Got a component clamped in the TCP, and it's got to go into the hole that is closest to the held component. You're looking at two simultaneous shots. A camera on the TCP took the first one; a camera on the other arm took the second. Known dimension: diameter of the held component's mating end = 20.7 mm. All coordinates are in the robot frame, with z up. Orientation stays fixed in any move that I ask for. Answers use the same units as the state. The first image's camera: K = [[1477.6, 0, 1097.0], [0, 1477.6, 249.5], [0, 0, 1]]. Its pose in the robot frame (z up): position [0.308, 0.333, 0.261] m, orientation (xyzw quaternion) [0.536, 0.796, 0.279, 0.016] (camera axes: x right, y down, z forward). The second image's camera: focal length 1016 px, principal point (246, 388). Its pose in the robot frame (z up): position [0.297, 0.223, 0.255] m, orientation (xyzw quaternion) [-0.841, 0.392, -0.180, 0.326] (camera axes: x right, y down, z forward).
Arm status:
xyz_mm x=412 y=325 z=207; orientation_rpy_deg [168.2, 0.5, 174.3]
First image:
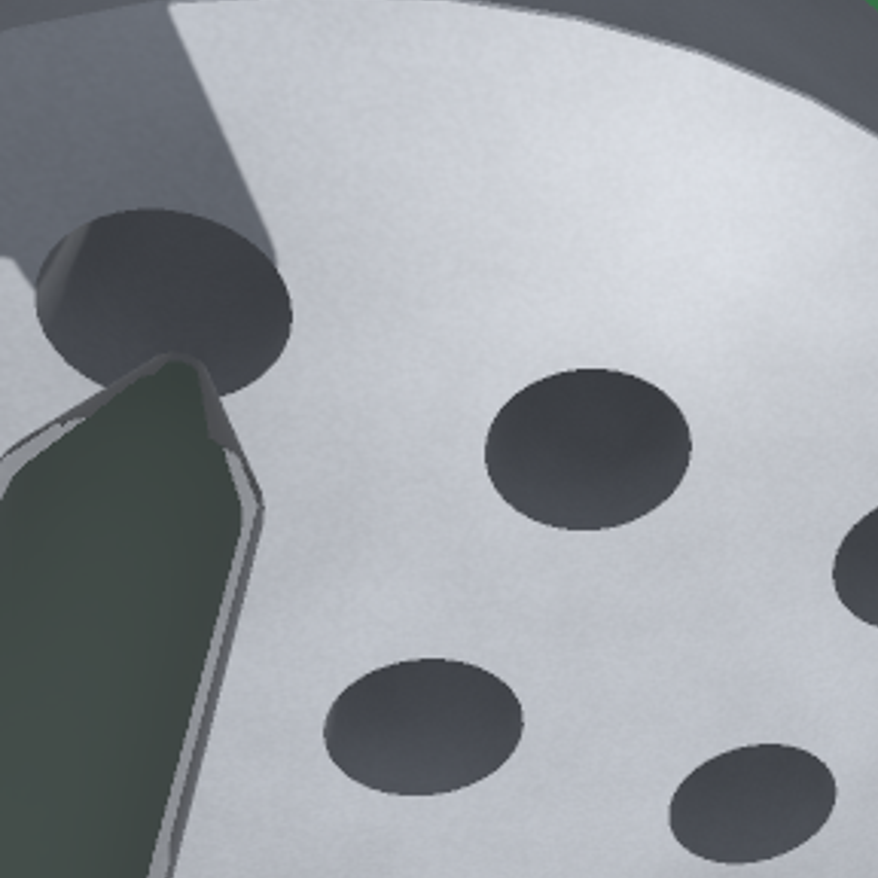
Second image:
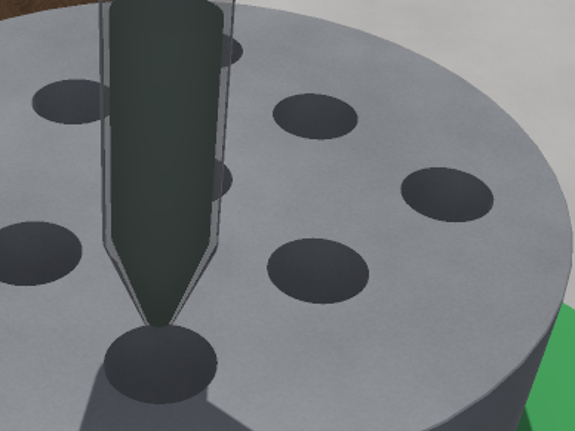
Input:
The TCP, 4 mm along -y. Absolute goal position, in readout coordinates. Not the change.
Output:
x=412 y=321 z=207
